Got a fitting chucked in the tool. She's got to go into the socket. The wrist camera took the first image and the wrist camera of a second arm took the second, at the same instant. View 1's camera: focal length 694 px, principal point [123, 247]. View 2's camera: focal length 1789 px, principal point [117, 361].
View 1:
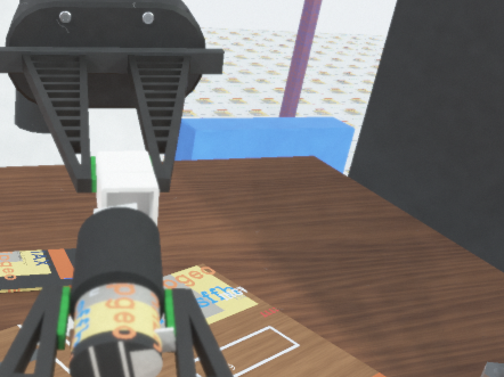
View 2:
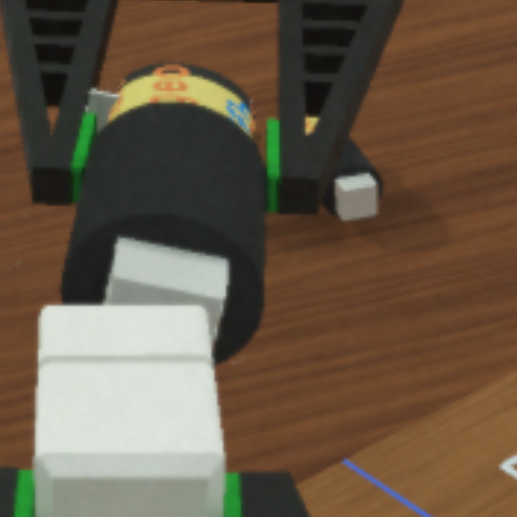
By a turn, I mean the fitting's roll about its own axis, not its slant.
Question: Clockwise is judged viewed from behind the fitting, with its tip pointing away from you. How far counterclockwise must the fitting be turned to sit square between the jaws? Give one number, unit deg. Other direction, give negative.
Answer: -10
